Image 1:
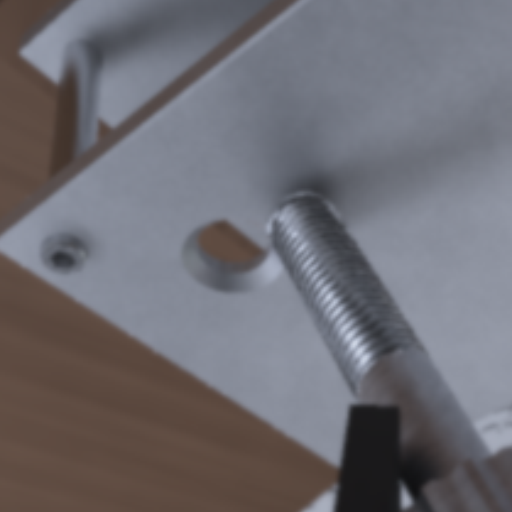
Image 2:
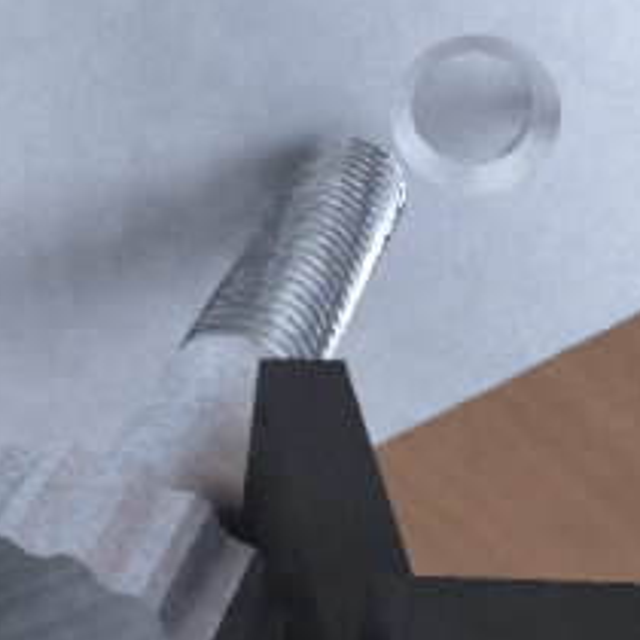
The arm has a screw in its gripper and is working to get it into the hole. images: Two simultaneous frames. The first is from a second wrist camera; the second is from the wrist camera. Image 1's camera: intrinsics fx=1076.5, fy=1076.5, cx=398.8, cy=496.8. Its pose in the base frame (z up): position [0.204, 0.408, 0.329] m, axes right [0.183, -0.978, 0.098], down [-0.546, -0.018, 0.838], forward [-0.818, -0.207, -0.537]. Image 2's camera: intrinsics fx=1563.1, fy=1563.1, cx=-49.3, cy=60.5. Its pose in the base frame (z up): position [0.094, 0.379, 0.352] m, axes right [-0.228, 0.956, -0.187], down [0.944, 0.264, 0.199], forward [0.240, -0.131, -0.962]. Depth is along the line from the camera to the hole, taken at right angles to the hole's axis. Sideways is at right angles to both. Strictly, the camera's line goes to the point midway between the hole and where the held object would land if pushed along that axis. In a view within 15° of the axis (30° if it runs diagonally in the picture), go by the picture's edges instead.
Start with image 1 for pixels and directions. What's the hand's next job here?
Tilt the screw's rear end 15° left and 12° away from the camera, pivoting on its tip. Shift the screw 8 mm left and 6 mm away from the camera. Then push it straight in.
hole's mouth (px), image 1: (233, 257)
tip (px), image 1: (301, 222)
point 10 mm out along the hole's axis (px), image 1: (235, 323)
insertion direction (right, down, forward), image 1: [-0.10, -0.84, 0.54]
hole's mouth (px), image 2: (474, 114)
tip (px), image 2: (352, 184)
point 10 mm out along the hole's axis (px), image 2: (495, 150)
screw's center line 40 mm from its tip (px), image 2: (165, 507)
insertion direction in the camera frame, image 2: [0.19, -0.20, 0.96]
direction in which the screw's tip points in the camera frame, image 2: [0.45, -0.34, 0.82]
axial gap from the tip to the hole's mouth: 1 mm
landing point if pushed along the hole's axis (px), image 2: (351, 179)
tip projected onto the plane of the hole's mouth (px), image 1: (300, 214)
